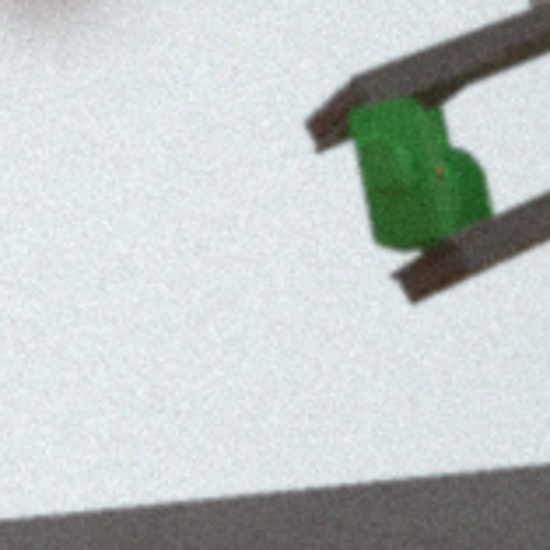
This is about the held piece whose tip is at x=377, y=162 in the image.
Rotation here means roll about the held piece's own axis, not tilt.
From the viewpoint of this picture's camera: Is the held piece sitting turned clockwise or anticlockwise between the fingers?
clockwise
